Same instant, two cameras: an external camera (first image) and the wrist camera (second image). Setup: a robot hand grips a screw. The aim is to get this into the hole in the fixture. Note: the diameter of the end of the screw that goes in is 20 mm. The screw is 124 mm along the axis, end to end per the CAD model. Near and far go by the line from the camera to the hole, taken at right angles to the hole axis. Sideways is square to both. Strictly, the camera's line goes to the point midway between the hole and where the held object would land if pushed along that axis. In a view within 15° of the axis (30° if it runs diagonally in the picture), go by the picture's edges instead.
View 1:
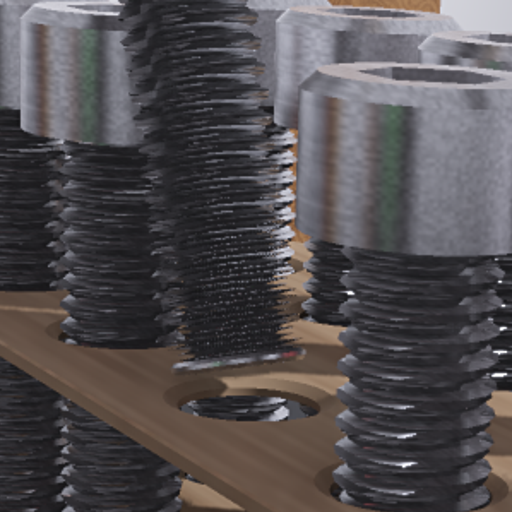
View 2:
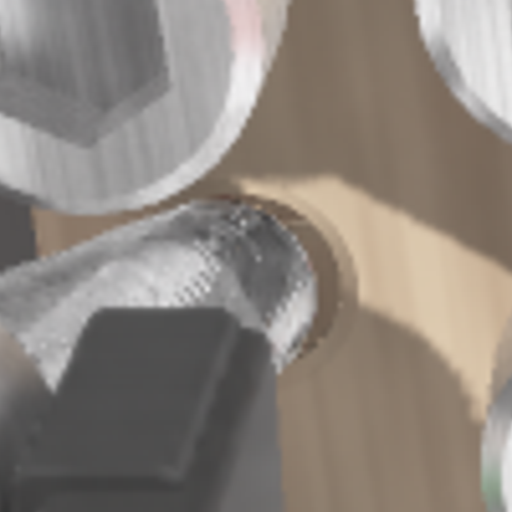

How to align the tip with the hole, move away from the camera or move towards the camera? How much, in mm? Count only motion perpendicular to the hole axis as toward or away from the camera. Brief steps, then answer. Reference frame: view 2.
View 2: tip at (224, 293), hole at (242, 288)
View 1: tip at (239, 367), hole at (249, 398)
Let g be the gap along the axis, d the offset away from view 2's camera, and s the offset to the right in view 2
s ≈ -1.5 mm
In view 2 it looks 1.1 mm out along the axis: 0.43 g + 0.9 d + 0.01 s = 1.1
In view 1 it looks 4.3 mm out along the axis: 0.97 g - 0.26 d = 4.3
Solving: g = 4.2 mm, d = -0.8 mm
So: Away, 0.8 mm
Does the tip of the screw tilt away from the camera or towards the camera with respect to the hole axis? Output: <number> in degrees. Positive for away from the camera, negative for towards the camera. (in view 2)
14
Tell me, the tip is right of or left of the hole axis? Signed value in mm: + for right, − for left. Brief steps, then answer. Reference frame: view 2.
Tip at (224, 293), hole at (242, 288)
Gap along the axis ≈ 4.2 mm
Pushed straight in, it lands at (230, 276)
Its miss has a component of 14.7 px left
Scale that way ≈ 9.73 px/mm
Offset = 14.7 / 9.73 = 1.5 mm
So: -1.5
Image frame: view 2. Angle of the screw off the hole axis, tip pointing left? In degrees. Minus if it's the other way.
-10
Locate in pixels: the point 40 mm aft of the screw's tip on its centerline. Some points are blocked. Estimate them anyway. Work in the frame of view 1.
(198, 84)
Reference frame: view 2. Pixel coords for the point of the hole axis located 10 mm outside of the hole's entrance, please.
(227, 328)
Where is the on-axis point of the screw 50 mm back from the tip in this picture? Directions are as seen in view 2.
(88, 367)
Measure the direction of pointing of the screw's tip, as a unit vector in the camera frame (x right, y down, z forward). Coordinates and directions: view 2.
[0.06, -0.09, 0.99]
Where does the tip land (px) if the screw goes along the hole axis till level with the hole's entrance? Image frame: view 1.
(238, 396)
